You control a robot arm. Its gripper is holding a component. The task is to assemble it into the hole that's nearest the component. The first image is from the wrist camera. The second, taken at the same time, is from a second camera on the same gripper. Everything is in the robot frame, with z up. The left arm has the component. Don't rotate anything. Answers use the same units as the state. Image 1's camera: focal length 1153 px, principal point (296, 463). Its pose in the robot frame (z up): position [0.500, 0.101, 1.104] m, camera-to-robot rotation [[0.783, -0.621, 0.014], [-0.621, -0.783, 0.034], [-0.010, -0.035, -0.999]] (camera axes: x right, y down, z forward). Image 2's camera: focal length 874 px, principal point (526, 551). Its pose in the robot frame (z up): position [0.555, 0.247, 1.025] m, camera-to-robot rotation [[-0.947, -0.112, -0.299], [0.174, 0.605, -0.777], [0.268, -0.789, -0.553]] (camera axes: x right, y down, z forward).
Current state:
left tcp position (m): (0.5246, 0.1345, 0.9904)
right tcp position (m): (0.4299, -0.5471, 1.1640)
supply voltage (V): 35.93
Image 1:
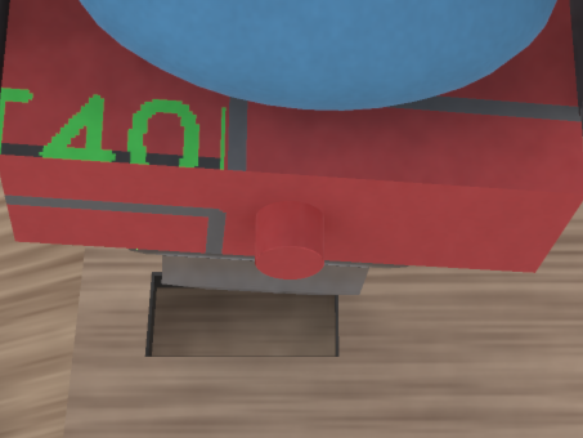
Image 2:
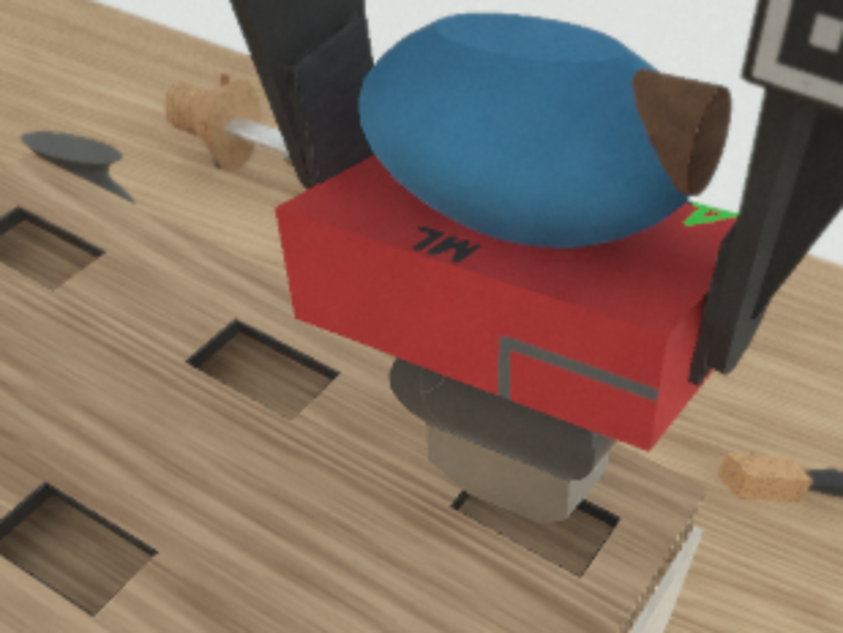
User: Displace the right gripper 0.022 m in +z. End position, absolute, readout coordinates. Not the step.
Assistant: (0.4299, -0.5471, 1.1860)
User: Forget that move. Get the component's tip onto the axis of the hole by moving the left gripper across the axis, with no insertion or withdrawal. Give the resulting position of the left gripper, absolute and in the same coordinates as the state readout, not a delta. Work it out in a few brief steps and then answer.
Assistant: Now at (0.5246, 0.1345, 0.9904)
Move by (-0.0033, -0.0007, 0.0013)
x: 0.5246 - 0.0033 = 0.5213
y: 0.1345 - 0.0007 = 0.1338
z: 0.9904 + 0.0013 = 0.9917
Answer: (0.5213, 0.1338, 0.9917)
